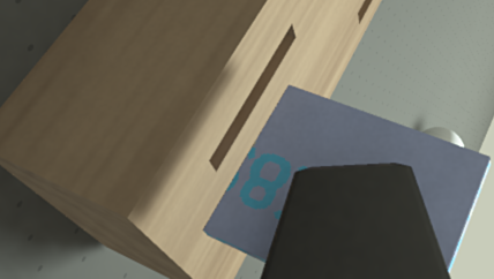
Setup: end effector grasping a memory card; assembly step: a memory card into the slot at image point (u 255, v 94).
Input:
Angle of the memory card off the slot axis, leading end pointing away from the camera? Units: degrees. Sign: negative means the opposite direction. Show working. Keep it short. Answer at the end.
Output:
Leading end at (249, 155)
30 mm back along its center line: (445, 235)
If it were straight, that would be at (446, 238)
The difference has a component of 1.4 px closer to the camera
At about 0.67 px/mm, that's 1.4 / 0.67 = 2.1 mm
Its back end leans asin(2.1 / 30) = 4° that way, so its leading end points farther from the camera
So: 4

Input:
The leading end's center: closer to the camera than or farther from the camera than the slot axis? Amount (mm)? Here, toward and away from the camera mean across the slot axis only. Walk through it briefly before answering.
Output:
Leading end at (249, 155), slot at (255, 94)
Gap along the axis ≈ 6.2 mm
Pushed straight in, it lands at (212, 140)
Its miss has a component of 21.2 px closer to the camera
Scale that way ≈ 2.64 px/mm
Offset = 21.2 / 2.64 = 8.0 mm
So: Closer, 8.0 mm
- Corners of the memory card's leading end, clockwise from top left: (288, 84), (290, 91), (206, 235), (201, 229)
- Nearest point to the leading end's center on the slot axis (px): (290, 107)
